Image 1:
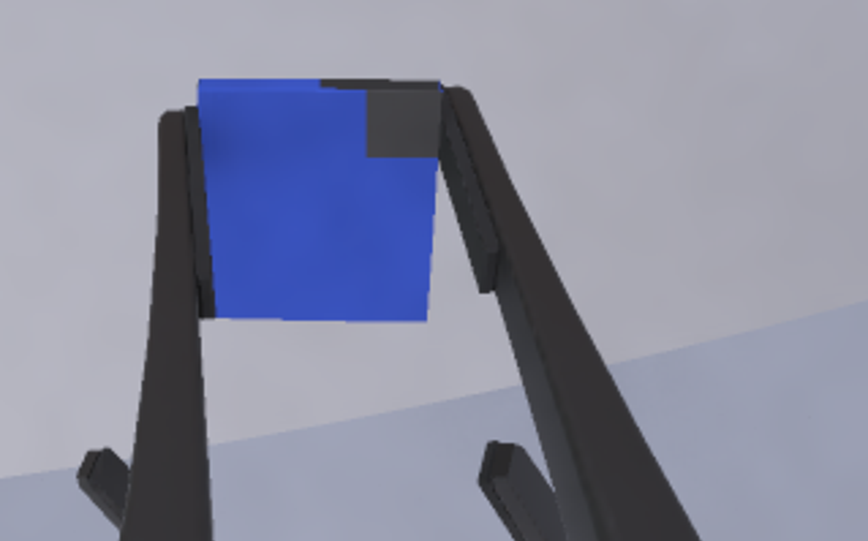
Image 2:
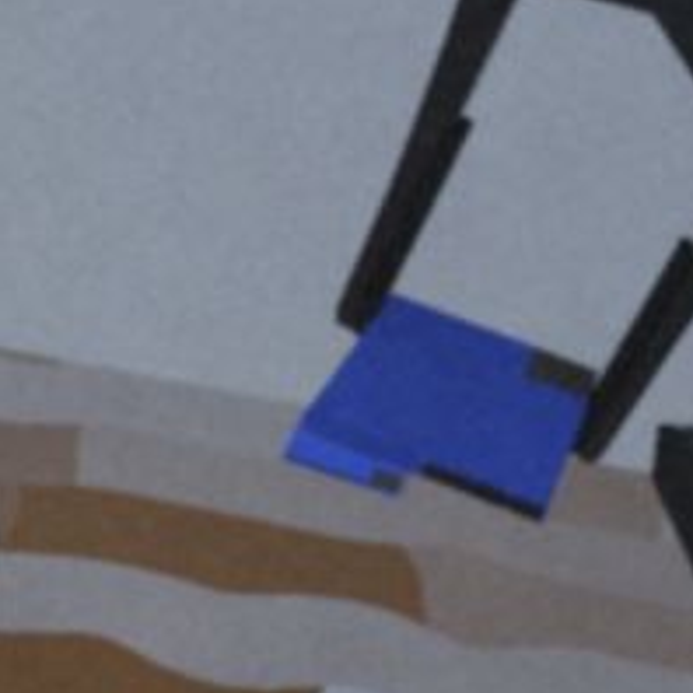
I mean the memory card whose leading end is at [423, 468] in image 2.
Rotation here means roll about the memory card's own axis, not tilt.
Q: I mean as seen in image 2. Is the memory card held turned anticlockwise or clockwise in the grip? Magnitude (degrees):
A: Anticlockwise, 9°
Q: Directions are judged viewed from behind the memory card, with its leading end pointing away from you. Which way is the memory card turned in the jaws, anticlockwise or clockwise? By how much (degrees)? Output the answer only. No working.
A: Clockwise, 9°
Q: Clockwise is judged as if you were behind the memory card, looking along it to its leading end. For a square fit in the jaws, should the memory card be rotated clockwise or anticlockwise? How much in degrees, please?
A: Anticlockwise, 9°
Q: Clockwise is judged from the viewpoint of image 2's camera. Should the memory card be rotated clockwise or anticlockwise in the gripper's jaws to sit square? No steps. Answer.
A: Clockwise
